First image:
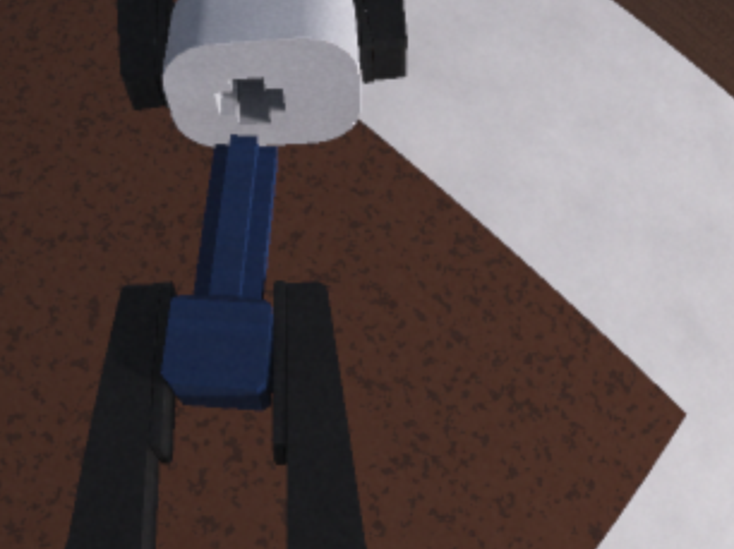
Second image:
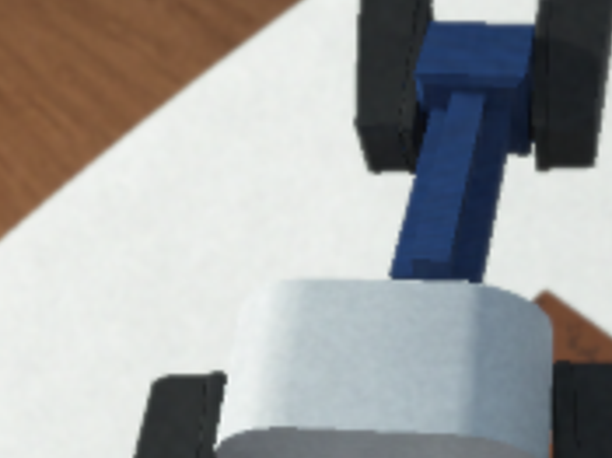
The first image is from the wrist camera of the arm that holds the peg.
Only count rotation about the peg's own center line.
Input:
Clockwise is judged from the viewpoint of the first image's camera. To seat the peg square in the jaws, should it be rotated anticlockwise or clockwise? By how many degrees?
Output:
clockwise, 1 degree

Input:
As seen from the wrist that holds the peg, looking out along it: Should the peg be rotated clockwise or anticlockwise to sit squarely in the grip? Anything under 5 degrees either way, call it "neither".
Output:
neither

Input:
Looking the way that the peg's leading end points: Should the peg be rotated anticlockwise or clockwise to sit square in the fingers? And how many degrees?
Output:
clockwise, 1 degree
